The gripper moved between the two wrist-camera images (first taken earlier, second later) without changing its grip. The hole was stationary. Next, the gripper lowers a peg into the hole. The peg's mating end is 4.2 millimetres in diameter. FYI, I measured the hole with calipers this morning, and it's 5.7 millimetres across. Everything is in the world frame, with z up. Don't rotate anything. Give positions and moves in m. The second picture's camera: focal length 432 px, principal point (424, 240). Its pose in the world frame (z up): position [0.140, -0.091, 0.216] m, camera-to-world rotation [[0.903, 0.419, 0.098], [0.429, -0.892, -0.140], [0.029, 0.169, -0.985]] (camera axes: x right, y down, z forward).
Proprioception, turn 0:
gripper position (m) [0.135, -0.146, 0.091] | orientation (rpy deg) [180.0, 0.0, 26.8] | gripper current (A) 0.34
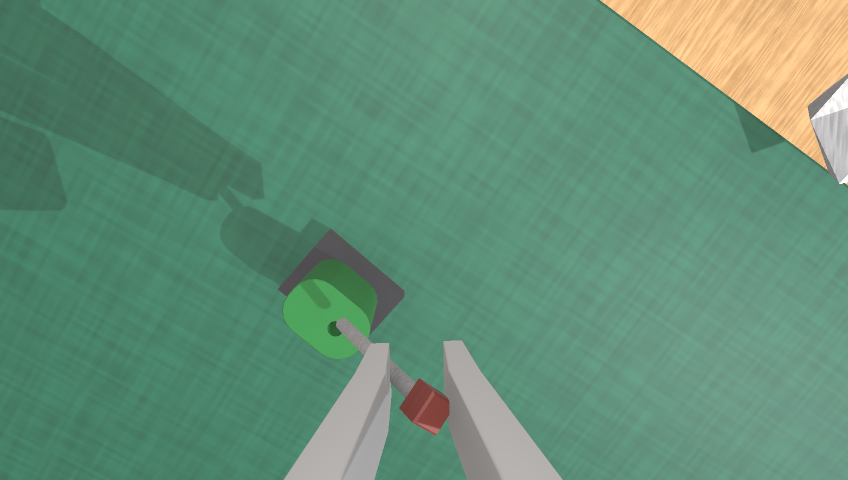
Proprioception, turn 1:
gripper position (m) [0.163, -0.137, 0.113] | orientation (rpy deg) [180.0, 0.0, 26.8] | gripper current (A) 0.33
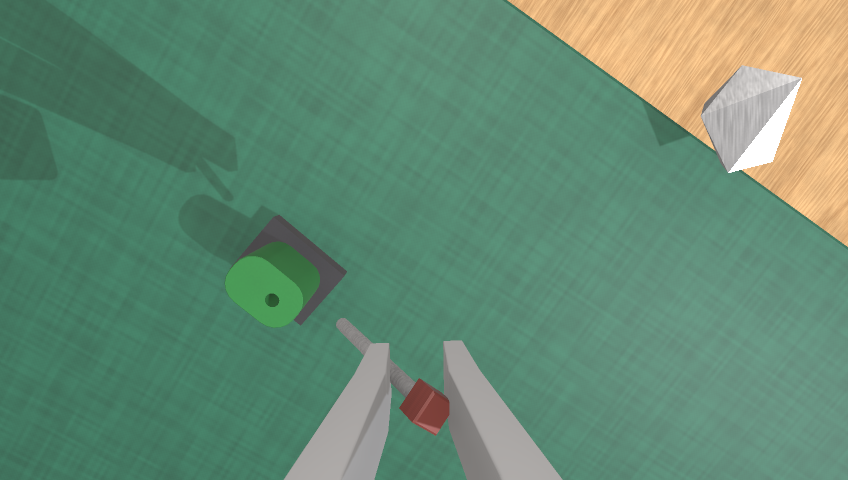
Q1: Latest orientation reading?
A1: [180.0, 0.0, 26.8]

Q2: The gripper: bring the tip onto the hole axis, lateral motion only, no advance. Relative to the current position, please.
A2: [-0.029, -0.015, 0.000]

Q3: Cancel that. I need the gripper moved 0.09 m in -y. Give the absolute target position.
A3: [0.163, -0.227, 0.113]
